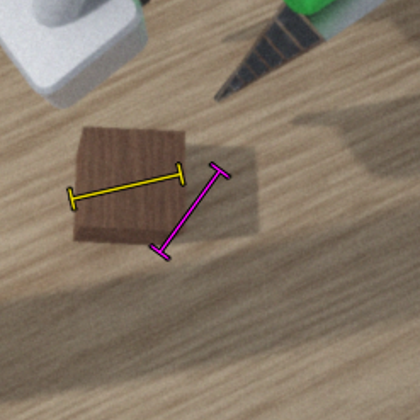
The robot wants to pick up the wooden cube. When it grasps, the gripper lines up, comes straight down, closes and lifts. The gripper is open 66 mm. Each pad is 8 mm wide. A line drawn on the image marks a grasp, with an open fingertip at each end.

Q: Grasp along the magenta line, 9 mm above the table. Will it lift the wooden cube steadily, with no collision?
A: No.
